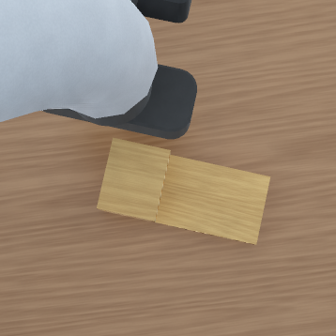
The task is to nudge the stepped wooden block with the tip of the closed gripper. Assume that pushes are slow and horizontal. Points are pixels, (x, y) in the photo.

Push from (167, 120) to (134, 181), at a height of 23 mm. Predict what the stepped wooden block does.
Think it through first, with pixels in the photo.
In the photo, it goes mostly down.
The center of mass is at (166, 189).
The push's line passes left of the center of mass.
Pushing down, left of the center of mass, turns it counterclockwise.
Answer: It slides, and turns counterclockwise by about 25° (seen from above).
